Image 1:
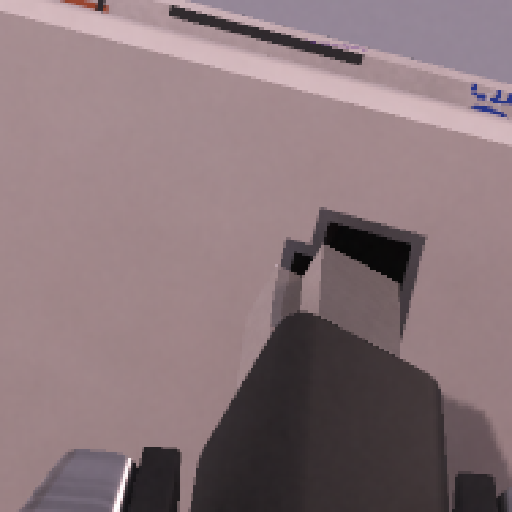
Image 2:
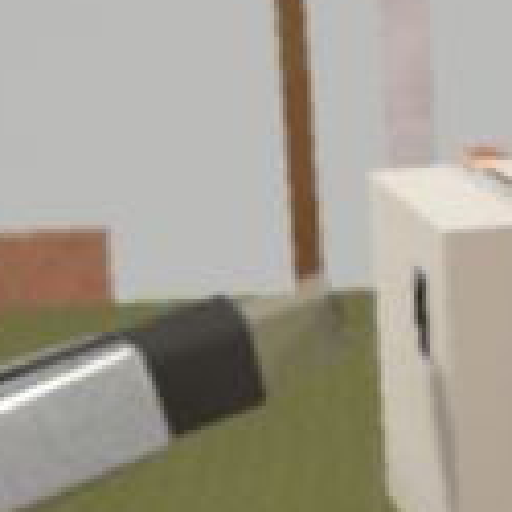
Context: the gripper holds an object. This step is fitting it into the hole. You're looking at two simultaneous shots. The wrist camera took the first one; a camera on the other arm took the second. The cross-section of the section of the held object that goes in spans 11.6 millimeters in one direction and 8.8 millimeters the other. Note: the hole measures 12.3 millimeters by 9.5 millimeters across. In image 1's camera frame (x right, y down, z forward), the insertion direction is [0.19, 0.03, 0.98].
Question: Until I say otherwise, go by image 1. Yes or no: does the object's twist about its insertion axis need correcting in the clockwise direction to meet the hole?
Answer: No

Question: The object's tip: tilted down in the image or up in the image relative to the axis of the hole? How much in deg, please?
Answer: up, 15 degrees

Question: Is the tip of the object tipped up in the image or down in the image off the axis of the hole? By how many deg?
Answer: up, 15 degrees

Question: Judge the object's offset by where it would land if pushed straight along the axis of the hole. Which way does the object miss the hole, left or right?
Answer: left

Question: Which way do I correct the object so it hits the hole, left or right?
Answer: right

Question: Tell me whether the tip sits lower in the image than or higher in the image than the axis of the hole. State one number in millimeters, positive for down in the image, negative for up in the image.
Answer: -1.6

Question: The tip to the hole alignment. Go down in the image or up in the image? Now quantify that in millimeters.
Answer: down, 1.6 mm
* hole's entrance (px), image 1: (353, 303)
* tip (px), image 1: (325, 321)
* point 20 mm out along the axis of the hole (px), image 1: (323, 364)
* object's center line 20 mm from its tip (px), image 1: (316, 467)
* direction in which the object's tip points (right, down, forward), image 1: [0.09, -0.23, 0.97]
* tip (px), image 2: (336, 312)
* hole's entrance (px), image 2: (422, 313)
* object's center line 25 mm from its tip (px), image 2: (185, 370)
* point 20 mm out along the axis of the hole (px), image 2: (295, 327)
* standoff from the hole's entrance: 13.3 mm
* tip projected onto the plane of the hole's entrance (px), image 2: (421, 304)
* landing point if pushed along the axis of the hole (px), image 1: (344, 284)

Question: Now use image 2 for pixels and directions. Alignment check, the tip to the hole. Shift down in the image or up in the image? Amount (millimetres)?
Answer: down, 1.6 mm

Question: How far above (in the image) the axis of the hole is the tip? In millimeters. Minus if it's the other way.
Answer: 1.6
